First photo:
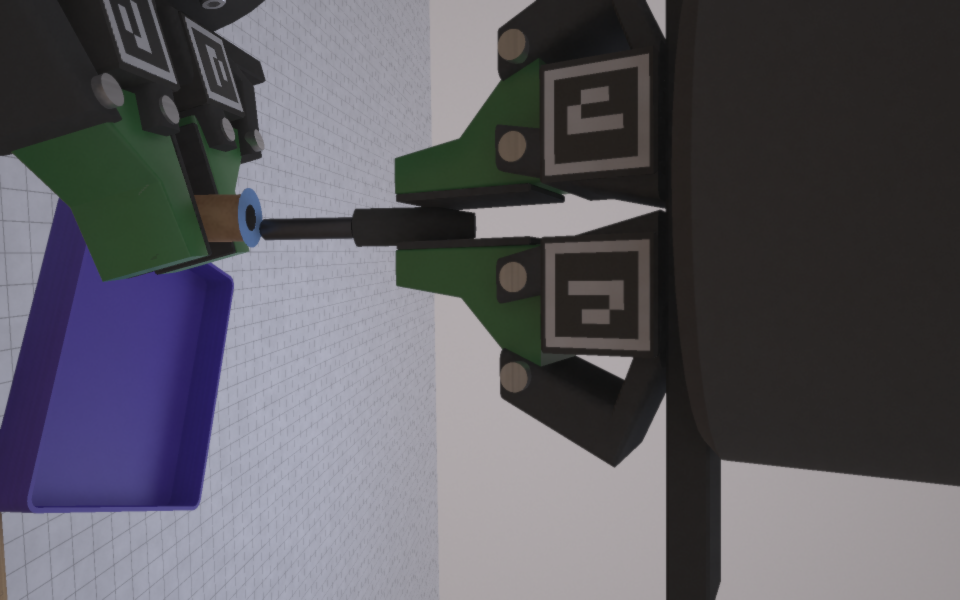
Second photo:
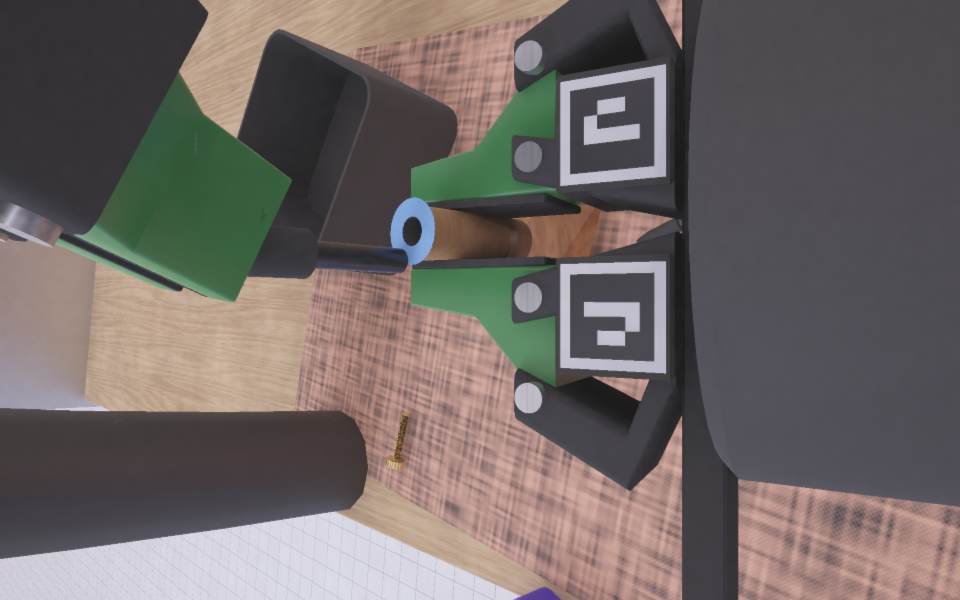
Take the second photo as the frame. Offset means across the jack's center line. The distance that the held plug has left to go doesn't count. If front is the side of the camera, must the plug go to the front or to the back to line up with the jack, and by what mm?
To the front, 2 mm.

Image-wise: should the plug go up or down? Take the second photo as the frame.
Up
